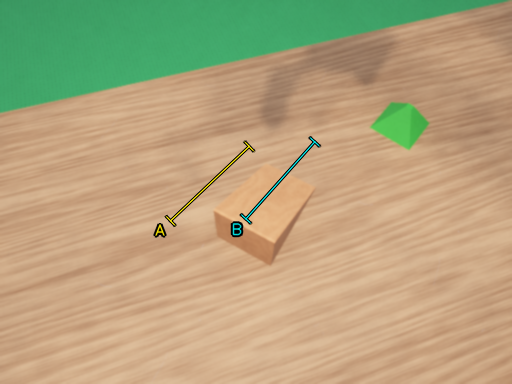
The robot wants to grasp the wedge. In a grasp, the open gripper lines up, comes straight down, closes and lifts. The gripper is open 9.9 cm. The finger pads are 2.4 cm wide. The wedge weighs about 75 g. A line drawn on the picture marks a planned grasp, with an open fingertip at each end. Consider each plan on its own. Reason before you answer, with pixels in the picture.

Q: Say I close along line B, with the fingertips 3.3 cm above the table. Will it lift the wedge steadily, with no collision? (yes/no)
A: Open fingertips: (245, 218) and (314, 141)
Way in: a finger hits the wedge at (248, 225).
Answer: no

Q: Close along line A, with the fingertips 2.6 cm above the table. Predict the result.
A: Open fingertips: (170, 220) and (249, 146)
Way in: clear.
Between the pads: nothing. They close 1.0 cm to the side of it.
Answer: The fingers miss it, and close on air.
